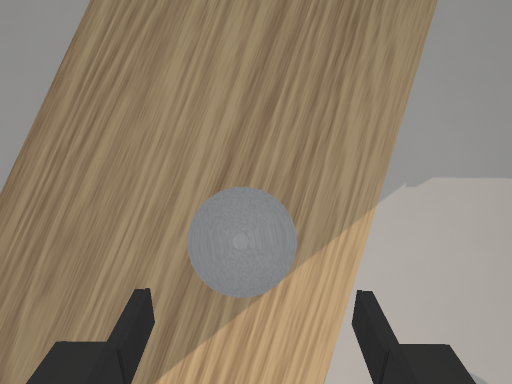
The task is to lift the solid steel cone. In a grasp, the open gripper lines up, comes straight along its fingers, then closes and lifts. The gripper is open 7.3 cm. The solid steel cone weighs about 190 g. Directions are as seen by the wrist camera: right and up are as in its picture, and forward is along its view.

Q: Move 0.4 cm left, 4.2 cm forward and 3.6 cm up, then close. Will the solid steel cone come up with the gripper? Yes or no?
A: No
